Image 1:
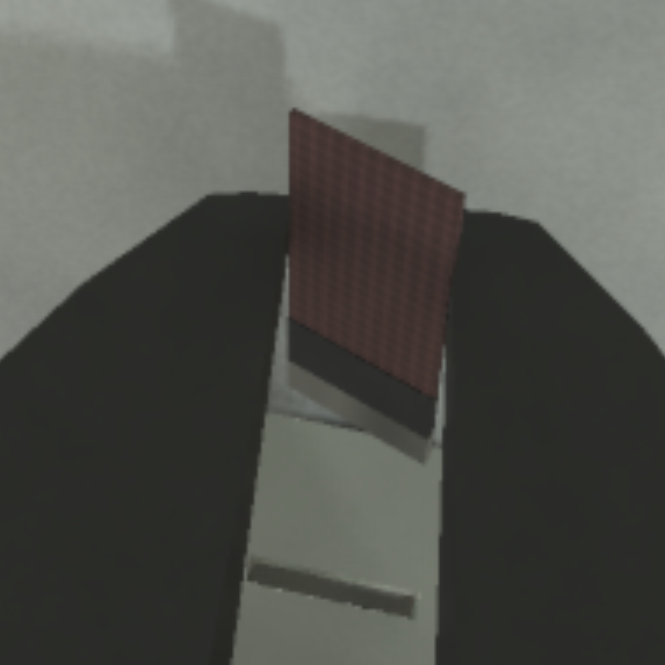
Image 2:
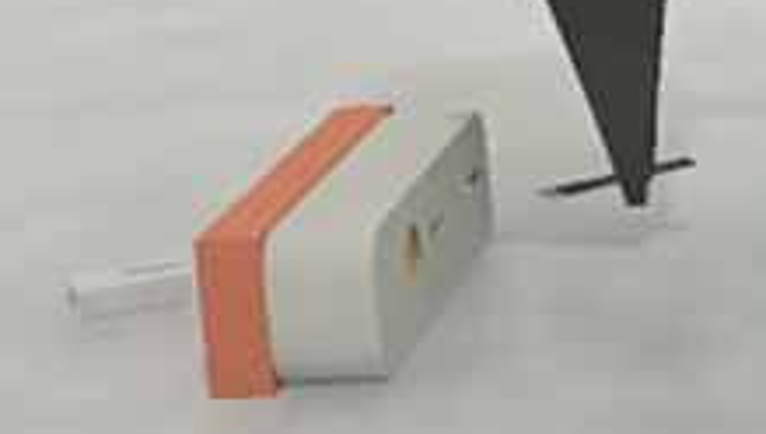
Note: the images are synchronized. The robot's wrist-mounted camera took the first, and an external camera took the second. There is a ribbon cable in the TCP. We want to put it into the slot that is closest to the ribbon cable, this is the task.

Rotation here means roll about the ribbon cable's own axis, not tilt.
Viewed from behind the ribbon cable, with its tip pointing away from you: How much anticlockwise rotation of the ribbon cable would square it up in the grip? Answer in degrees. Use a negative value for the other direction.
28
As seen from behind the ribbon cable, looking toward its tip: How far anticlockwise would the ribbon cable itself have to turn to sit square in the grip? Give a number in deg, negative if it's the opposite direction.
28
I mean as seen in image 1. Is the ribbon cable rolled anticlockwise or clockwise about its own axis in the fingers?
Clockwise
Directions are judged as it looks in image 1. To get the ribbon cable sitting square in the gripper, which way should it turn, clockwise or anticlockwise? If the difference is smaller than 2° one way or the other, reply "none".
Anticlockwise
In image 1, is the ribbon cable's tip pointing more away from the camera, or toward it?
Away
